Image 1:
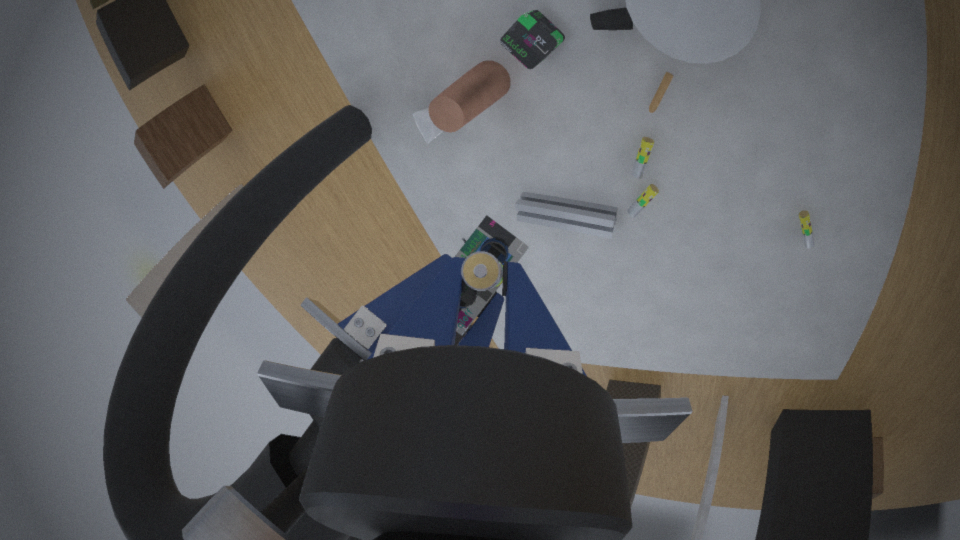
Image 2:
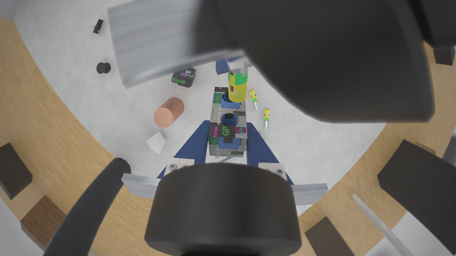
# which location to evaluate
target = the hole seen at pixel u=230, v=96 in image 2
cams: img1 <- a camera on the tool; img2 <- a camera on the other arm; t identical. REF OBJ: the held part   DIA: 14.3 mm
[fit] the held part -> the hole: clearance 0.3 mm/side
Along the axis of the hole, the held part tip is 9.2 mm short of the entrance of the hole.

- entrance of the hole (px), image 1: (494, 251)
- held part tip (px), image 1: (490, 273)
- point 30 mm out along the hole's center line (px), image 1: (497, 244)
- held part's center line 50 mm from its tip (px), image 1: (480, 270)
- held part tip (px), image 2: (237, 96)
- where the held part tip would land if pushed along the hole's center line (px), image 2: (236, 104)
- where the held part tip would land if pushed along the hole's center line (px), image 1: (490, 274)
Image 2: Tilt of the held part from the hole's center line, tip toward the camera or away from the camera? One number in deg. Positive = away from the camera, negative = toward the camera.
4.8
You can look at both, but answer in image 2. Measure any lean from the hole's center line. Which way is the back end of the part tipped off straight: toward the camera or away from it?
The back end is tipped toward the camera.
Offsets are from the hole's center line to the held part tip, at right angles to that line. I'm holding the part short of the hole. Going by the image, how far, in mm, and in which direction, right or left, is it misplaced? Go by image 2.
5.8 mm, right
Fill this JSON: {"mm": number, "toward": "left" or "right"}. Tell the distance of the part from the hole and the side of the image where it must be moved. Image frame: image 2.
{"mm": 5.8, "toward": "left"}
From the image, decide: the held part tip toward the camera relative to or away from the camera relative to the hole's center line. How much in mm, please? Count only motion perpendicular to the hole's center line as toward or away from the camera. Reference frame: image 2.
toward, 10.5 mm
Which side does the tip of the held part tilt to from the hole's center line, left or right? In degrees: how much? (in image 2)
right, 3.6°
